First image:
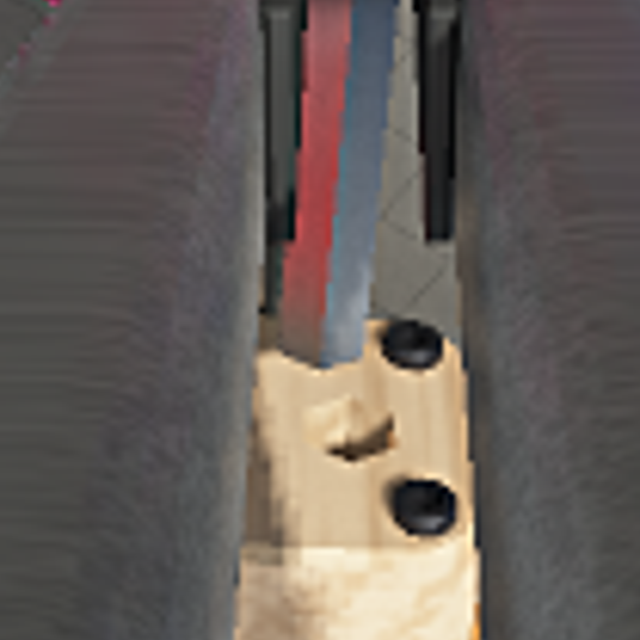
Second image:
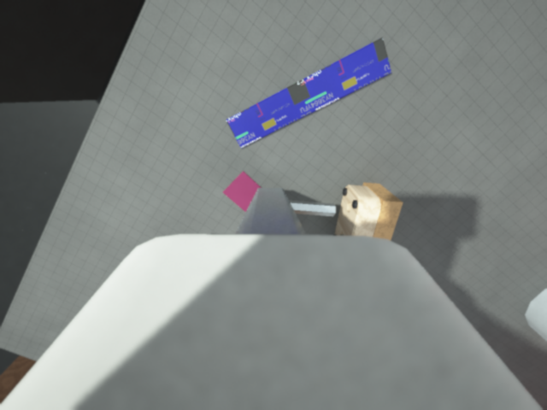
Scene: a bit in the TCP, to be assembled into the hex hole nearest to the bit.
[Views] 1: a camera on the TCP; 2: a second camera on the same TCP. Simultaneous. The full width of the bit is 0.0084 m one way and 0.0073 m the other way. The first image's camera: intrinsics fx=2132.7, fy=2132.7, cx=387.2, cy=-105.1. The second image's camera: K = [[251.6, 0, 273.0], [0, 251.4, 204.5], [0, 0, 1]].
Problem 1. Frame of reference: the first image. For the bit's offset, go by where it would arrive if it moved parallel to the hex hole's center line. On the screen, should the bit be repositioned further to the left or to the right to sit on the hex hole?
It should be repositioned further to the right.
